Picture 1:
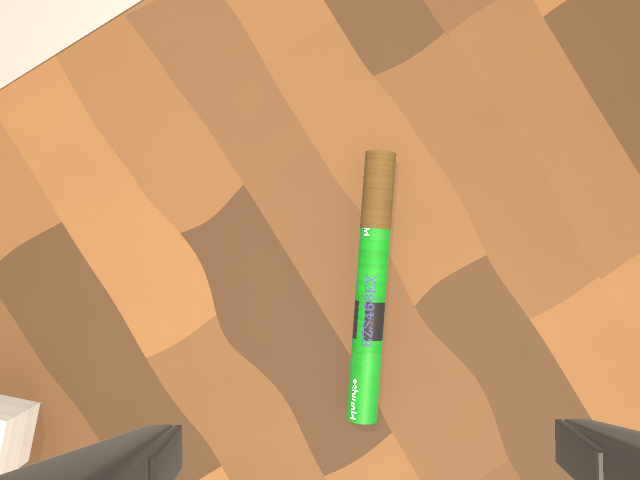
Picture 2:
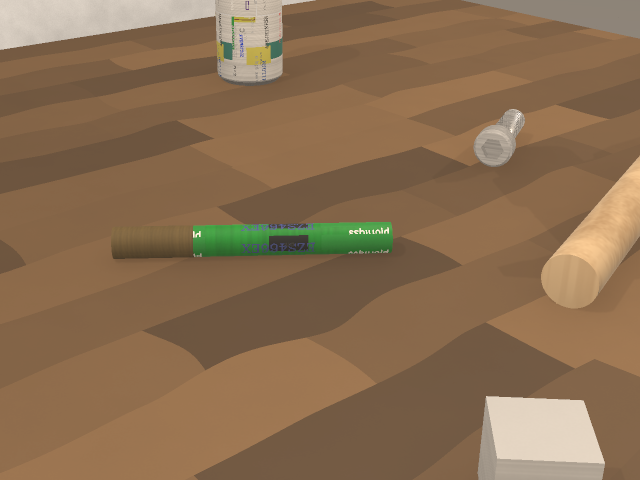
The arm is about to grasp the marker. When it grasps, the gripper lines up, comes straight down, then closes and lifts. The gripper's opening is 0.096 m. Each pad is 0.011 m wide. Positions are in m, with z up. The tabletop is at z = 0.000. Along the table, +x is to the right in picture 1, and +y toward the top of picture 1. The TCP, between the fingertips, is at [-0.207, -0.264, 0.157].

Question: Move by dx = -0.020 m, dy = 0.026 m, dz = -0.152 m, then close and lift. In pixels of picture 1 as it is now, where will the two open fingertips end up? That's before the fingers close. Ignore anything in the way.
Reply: [218, 293] and [399, 290]

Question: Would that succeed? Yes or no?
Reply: Yes
